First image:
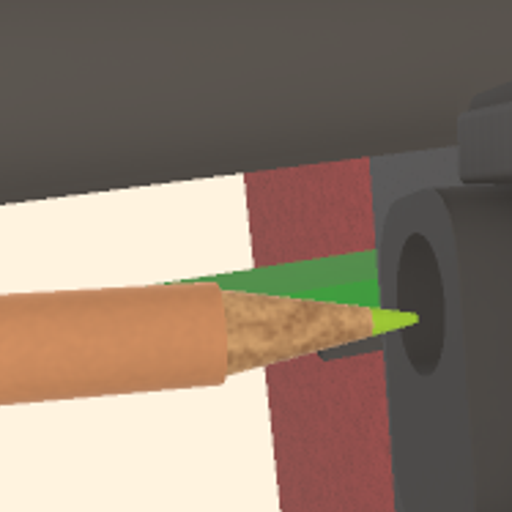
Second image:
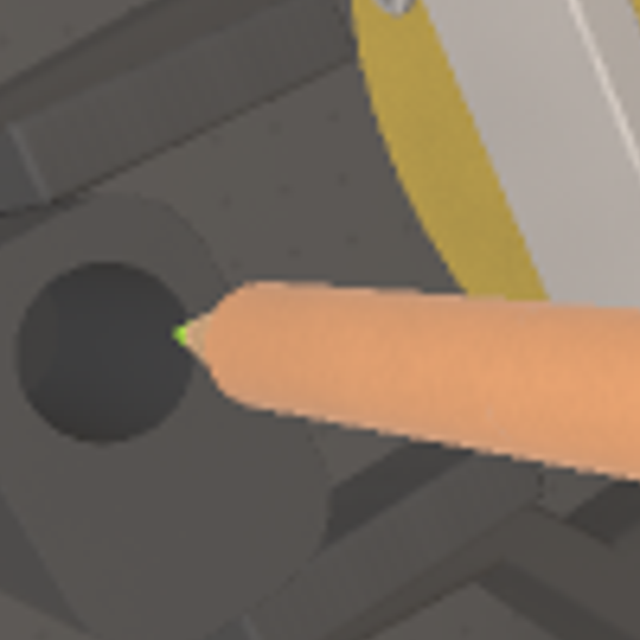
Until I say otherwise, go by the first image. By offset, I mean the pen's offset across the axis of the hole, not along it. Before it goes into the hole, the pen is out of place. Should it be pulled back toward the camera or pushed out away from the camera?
Pushed out

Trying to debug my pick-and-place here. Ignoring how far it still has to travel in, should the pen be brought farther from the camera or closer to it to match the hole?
Farther

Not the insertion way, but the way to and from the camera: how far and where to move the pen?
4.7 mm farther from the camera

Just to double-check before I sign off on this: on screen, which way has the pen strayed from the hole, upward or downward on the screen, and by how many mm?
Downward, 1.1 mm

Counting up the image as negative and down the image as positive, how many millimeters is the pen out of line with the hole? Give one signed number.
+1.1 mm
